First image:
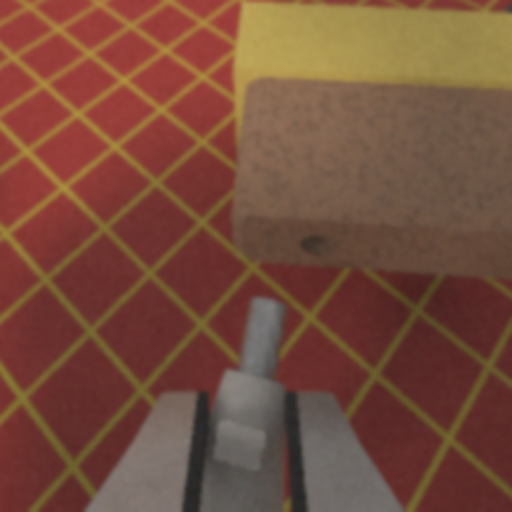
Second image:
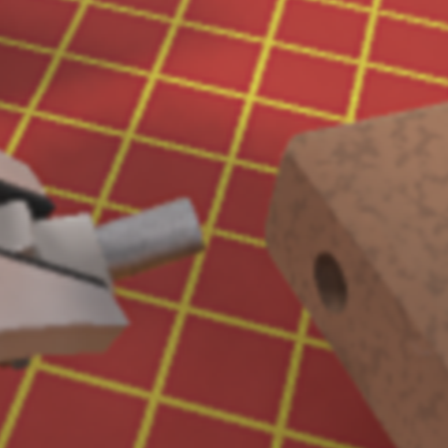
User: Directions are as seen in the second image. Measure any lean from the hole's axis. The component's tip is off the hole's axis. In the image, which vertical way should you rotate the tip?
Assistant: Down

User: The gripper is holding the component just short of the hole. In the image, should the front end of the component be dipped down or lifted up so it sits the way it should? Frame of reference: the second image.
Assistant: down

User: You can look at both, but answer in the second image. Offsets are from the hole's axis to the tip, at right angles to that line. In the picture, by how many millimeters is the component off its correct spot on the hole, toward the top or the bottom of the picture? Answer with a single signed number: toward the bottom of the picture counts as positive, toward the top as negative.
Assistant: -9 mm

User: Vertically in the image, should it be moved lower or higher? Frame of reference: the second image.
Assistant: Lower

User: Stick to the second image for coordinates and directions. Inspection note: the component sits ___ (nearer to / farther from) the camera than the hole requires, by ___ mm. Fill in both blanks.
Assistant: Farther from, 1 mm

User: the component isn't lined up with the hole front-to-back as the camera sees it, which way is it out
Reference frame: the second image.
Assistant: back, away from the camera

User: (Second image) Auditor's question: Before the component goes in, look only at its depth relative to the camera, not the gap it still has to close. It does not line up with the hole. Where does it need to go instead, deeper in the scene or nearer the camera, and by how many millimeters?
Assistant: Nearer the camera, 1 mm

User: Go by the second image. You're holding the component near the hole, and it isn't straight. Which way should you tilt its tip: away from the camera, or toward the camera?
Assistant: away

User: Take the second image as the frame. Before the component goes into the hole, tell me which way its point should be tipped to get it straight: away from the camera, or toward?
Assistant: Away

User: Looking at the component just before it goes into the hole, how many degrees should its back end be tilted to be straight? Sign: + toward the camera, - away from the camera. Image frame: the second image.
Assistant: +20°
